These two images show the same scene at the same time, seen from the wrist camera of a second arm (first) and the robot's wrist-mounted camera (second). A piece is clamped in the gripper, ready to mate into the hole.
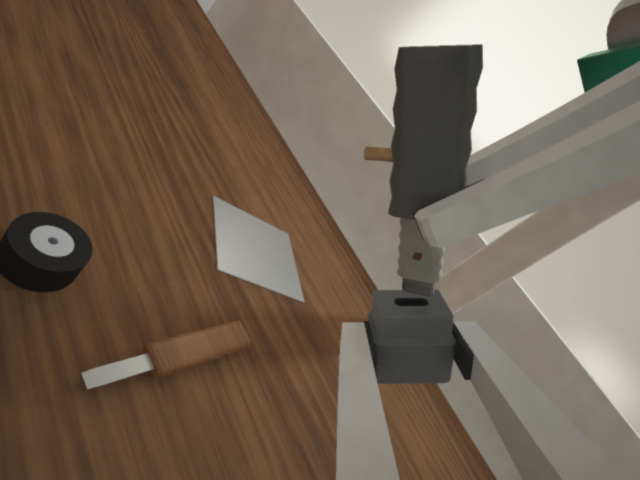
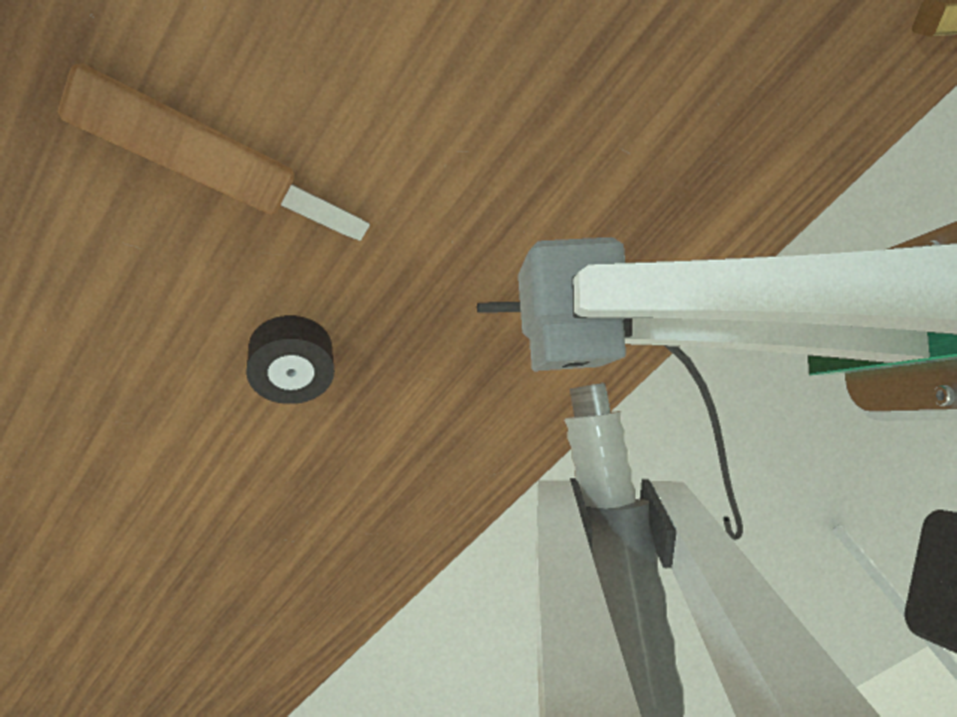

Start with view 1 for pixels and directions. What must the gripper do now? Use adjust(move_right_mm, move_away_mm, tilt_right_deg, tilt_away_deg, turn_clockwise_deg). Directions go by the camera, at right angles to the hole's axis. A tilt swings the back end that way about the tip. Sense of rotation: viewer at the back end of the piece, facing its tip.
adjust(-1.6, 1.3, 0, 6, -25)
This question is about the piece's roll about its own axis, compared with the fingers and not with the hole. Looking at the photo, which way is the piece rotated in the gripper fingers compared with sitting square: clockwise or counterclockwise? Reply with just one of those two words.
clockwise
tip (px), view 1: (417, 290)
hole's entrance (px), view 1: (411, 301)
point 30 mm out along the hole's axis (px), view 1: (419, 206)
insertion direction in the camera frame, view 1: [0.01, 0.93, 0.36]
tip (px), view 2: (586, 385)
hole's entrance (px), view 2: (575, 364)
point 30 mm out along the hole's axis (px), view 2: (588, 509)
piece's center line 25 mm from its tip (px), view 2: (608, 505)
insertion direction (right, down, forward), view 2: [-0.07, -0.99, 0.10]
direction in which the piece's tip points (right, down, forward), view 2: [-0.17, -0.98, 0.07]
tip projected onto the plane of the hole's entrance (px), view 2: (584, 363)
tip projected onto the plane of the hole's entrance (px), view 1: (416, 304)
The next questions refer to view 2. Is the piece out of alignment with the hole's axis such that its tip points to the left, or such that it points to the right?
left
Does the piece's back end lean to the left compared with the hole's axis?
no
